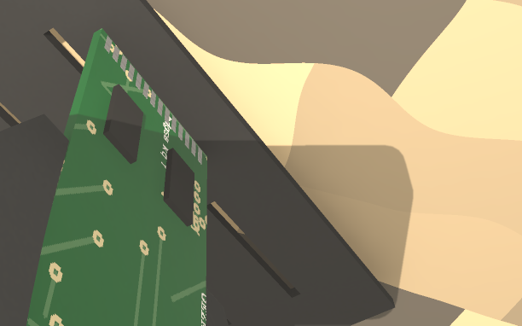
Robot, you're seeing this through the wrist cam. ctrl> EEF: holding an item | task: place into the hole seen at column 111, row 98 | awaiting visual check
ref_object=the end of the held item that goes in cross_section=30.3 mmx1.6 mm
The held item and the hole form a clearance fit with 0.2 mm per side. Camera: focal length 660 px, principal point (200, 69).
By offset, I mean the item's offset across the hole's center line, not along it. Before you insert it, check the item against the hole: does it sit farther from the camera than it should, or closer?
Closer

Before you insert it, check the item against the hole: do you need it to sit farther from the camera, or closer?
Farther

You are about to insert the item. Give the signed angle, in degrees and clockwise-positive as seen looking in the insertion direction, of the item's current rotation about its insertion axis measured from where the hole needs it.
+3°

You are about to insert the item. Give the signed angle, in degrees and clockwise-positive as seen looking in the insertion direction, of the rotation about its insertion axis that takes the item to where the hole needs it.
-3°

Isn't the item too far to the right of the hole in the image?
Yes

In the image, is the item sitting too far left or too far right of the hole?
Right
